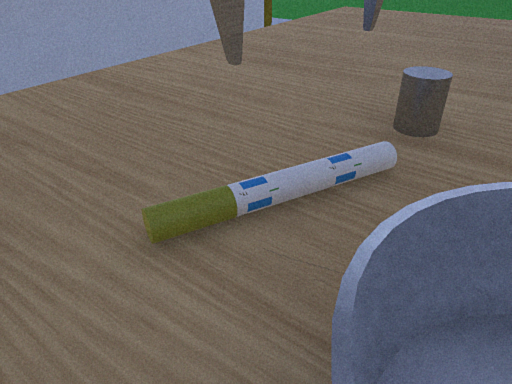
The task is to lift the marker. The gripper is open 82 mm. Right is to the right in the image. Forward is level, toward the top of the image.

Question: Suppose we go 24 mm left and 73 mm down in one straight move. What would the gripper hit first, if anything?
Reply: The marker
